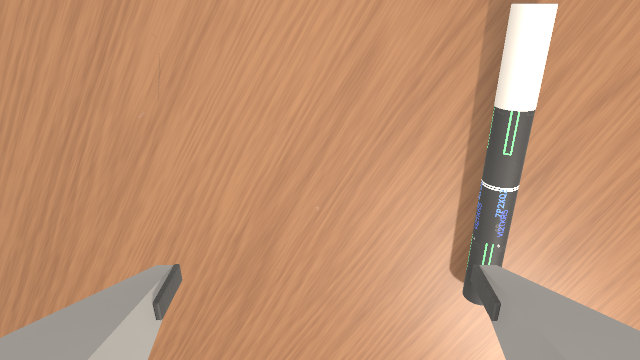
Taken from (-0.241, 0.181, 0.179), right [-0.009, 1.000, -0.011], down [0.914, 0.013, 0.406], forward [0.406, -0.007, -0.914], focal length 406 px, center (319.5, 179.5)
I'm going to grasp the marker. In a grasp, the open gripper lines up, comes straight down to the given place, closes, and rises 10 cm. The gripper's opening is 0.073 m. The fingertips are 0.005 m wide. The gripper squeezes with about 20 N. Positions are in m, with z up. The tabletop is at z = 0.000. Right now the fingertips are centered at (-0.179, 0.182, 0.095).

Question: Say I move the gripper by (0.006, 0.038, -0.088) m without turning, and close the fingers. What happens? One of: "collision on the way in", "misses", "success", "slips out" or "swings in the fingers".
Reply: collision on the way in

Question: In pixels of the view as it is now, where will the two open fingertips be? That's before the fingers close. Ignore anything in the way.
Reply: (328, 166) and (488, 165)

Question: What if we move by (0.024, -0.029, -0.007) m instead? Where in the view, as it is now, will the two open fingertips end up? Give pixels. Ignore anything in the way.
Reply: (100, 322) and (350, 323)

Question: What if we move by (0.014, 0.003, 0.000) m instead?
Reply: (199, 314) and (474, 314)
